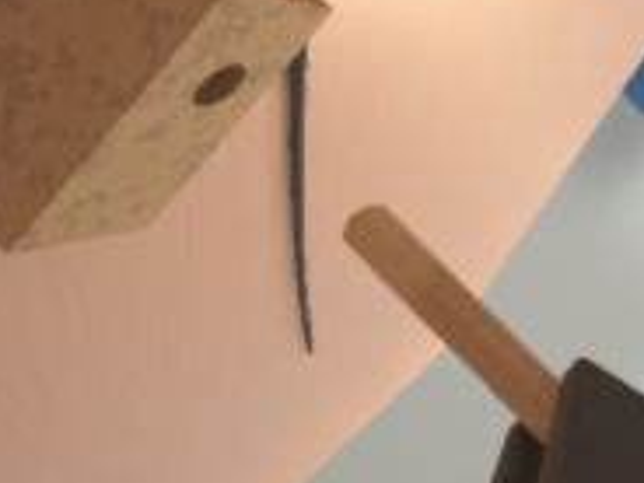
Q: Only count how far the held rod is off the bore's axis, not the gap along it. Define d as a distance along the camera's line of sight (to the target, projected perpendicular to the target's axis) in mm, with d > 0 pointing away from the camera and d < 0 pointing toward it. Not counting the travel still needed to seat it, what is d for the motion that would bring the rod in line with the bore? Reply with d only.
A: 1

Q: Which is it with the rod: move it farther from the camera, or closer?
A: Move it farther from the camera, 1 mm.

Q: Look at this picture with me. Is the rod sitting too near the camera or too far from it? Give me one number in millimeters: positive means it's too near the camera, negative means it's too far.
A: +1 mm

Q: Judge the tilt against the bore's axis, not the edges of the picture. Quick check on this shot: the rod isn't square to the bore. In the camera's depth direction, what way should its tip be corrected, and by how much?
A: Toward the camera, 5°

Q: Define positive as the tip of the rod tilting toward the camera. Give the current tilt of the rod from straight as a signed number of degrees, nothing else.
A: -5

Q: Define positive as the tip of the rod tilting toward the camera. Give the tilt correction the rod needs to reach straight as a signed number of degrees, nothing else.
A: 5
